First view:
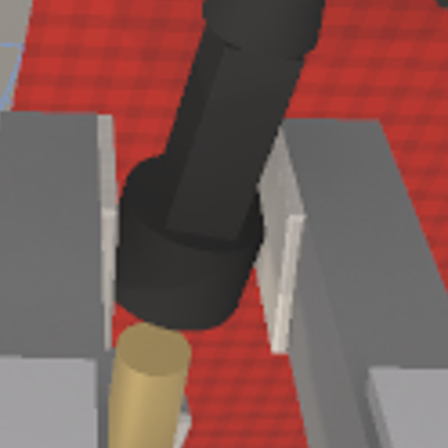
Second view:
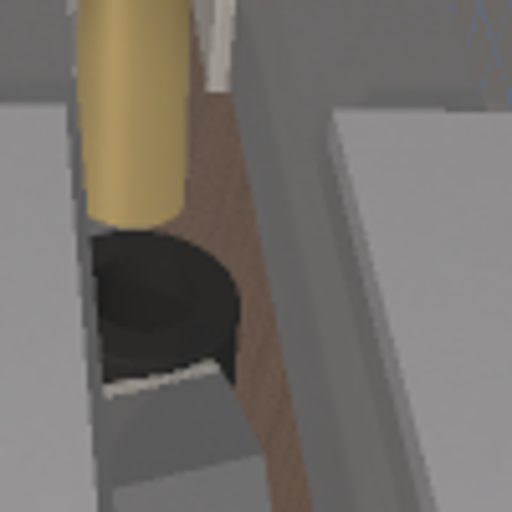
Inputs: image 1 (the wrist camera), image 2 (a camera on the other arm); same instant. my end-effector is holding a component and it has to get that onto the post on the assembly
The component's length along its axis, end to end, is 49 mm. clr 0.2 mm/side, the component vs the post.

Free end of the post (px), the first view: (153, 348)
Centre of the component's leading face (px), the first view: (169, 281)
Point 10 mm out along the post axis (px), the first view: (164, 286)
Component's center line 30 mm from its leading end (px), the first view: (243, 69)
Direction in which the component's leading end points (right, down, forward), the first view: [-0.19, 0.79, 0.58]
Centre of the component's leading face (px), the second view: (141, 292)
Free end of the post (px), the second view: (130, 197)
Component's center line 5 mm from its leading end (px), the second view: (138, 338)
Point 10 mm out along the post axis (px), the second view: (128, 303)
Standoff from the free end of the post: 10 mm
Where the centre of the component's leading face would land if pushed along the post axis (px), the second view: (143, 191)
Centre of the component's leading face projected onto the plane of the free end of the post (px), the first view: (159, 341)

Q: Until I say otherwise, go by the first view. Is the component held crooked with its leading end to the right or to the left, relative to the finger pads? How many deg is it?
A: Left, 10.5°

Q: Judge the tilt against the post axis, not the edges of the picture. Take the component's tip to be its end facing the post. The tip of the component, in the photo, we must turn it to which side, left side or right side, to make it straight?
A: right

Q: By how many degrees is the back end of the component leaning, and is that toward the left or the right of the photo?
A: 7.3°, toward the right.

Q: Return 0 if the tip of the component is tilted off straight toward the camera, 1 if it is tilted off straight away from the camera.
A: 0

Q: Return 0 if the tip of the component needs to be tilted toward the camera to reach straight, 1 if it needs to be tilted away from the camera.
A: 1

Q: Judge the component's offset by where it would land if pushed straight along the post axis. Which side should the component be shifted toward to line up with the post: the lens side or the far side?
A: the lens side

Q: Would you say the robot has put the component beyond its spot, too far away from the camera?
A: Yes

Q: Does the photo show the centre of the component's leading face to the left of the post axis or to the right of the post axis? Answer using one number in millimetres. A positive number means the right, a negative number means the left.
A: 0

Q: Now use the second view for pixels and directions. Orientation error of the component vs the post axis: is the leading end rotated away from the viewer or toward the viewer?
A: Toward

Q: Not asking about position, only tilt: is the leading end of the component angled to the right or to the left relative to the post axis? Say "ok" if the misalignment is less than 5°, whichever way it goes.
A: ok
